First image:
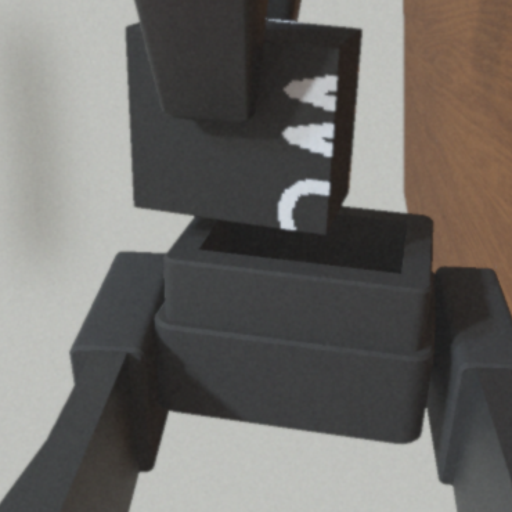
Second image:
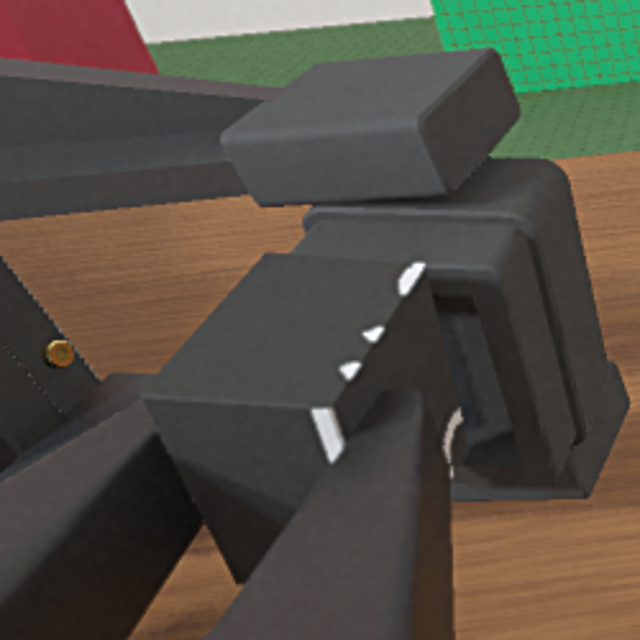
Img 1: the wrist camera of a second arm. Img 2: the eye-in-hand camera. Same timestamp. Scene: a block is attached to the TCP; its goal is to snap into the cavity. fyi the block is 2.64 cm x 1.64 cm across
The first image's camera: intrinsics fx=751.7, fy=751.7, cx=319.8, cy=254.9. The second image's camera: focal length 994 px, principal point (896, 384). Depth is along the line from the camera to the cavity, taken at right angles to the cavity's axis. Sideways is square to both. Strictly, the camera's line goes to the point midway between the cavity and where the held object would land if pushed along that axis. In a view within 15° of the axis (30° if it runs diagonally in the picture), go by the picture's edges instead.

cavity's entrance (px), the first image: (309, 234)
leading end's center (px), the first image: (246, 200)
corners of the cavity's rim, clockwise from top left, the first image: (230, 202), (407, 221), (402, 274), (198, 249)
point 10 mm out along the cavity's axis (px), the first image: (312, 169)
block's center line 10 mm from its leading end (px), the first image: (247, 131)
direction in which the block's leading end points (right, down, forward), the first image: [-0.06, 0.90, 0.42]
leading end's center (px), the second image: (375, 353)
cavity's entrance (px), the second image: (429, 385)
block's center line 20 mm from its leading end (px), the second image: (295, 477)
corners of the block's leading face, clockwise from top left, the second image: (267, 250), (425, 263), (468, 442), (332, 433)
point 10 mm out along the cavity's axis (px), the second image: (397, 440)
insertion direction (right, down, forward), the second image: [0.01, -0.64, 0.77]
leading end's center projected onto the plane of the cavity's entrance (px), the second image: (392, 328)
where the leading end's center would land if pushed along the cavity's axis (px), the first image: (245, 232)
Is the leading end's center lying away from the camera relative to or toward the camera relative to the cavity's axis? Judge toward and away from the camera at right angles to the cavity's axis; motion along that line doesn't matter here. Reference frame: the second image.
toward
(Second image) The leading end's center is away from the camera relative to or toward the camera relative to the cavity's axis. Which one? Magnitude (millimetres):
toward, 6.0 mm
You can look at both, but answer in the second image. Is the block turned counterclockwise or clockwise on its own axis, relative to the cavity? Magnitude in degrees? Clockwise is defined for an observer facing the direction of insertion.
clockwise, 4.4 deg
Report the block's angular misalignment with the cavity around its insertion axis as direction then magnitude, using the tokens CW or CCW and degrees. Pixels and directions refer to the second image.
CW 4.4
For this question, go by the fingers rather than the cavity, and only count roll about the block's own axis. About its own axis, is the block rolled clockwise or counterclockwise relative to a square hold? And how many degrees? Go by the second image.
clockwise, 4.4 deg
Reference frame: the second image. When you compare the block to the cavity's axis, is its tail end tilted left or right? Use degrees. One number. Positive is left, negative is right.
-0.7
